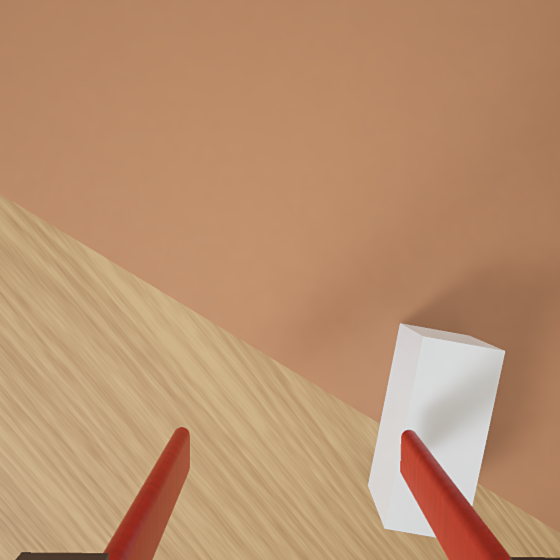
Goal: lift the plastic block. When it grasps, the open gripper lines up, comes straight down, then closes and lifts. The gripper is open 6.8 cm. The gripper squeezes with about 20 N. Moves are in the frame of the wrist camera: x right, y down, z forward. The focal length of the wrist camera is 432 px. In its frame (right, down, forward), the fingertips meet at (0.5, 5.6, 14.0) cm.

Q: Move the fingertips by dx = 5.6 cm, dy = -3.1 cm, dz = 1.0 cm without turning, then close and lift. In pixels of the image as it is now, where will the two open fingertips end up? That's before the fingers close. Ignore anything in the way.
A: (358, 348) and (553, 351)

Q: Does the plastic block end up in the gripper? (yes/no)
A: yes
